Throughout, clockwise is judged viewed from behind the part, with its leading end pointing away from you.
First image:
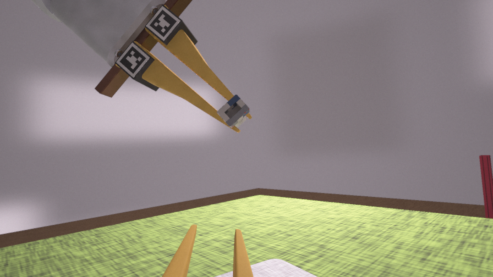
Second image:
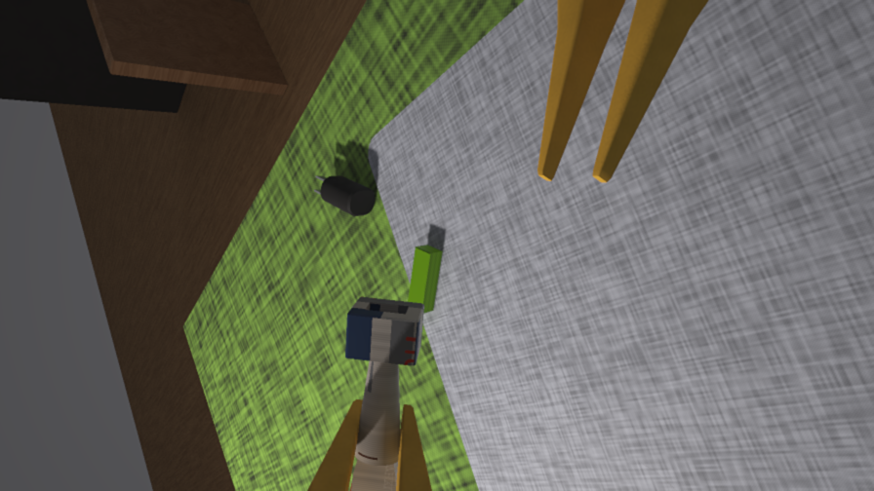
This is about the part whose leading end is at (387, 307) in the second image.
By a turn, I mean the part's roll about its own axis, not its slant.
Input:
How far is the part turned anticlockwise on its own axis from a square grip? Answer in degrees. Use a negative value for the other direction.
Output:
7
